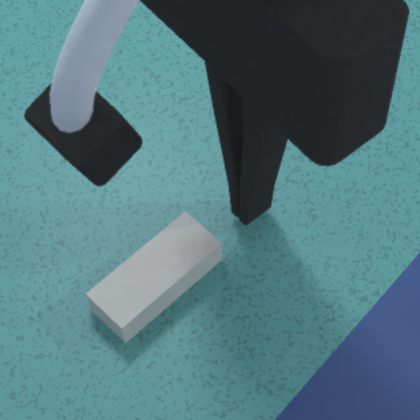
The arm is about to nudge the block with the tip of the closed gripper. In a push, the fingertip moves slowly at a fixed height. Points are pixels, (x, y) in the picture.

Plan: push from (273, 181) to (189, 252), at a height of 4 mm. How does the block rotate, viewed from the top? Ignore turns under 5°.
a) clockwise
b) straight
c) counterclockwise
b
